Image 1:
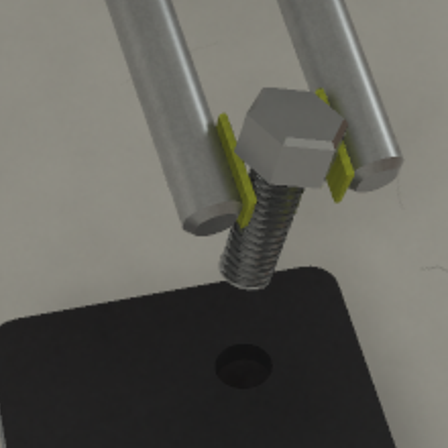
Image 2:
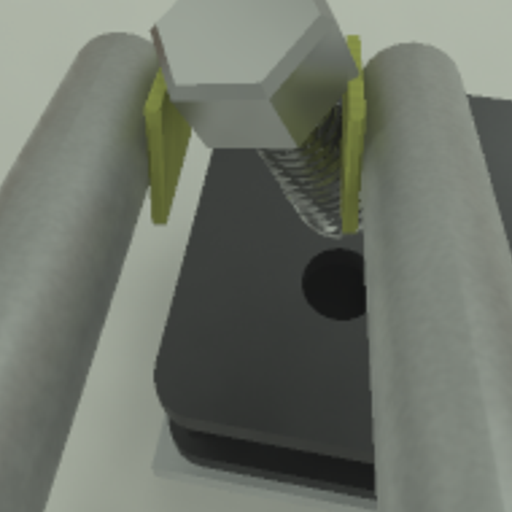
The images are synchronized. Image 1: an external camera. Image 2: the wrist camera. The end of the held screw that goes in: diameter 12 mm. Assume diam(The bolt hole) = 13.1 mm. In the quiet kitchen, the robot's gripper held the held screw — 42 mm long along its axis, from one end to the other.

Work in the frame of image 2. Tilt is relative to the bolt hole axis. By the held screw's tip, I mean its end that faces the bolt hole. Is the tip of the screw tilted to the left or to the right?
The tip is tilted to the right.

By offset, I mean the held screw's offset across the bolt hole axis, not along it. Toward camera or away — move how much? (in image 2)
1.6 mm away from the camera.

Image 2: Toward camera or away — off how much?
1.6 mm toward the camera.

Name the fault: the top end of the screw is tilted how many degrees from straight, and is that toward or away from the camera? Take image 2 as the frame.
4.4 degrees toward the camera

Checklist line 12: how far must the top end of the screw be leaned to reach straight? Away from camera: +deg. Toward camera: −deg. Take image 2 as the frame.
4.4°
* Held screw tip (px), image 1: (244, 273)
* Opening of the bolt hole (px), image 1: (243, 366)
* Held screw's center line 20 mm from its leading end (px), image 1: (269, 200)
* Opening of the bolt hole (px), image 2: (340, 283)
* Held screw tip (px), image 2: (341, 201)
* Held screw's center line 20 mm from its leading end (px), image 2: (298, 127)
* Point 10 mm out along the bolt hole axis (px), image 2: (343, 256)
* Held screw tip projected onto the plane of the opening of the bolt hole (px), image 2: (333, 291)
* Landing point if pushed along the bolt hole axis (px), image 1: (246, 359)

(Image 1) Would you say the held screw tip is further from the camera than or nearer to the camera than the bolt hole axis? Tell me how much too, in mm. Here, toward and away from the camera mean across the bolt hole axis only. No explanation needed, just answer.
1.8 mm further

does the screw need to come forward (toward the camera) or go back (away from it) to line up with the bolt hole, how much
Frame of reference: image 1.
forward, 1.8 mm
